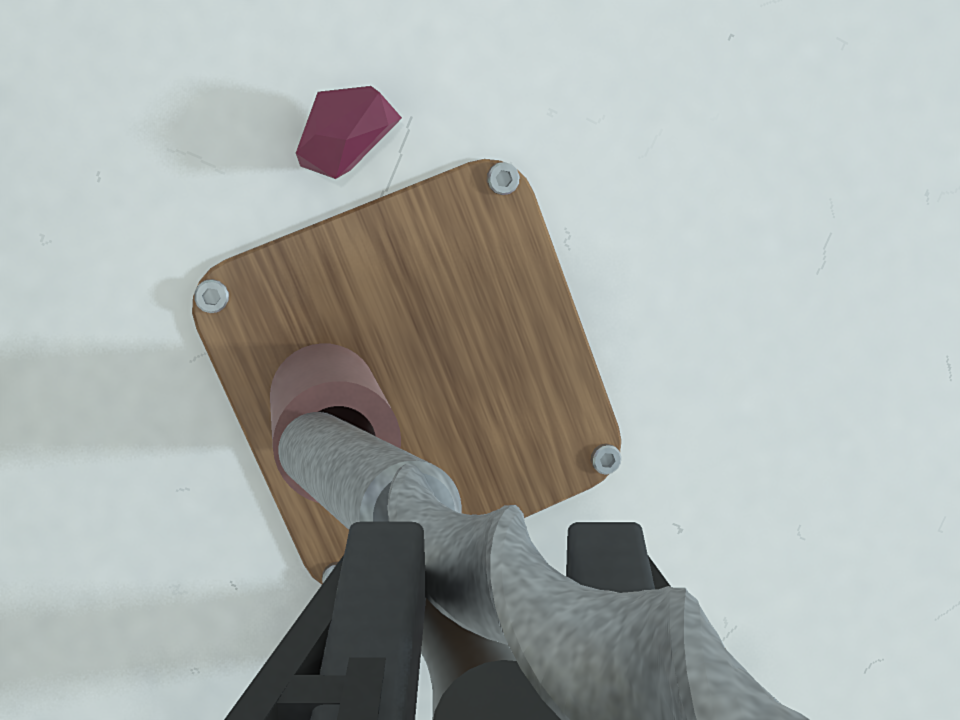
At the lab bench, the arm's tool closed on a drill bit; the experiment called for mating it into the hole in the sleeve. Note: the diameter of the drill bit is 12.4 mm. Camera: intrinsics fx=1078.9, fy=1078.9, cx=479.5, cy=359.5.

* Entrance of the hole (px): [337, 443]
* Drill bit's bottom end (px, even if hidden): [314, 448]
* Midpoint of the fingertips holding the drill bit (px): [495, 559]
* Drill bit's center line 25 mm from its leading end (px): [347, 470]
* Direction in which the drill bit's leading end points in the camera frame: [-0.34, -0.05, 0.94]
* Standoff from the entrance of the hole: 2.1 mm
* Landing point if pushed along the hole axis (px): [313, 444]
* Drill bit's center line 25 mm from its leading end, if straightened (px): [323, 491]
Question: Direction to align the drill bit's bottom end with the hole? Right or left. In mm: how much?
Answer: 4.0 mm right
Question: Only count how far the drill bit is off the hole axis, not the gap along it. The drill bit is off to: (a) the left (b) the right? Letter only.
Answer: a
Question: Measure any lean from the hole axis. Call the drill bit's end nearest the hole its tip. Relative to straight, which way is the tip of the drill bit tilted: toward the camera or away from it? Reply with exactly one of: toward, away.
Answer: away
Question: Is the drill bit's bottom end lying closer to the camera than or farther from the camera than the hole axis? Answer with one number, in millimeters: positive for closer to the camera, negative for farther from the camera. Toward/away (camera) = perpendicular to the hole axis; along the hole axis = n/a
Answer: 0.8
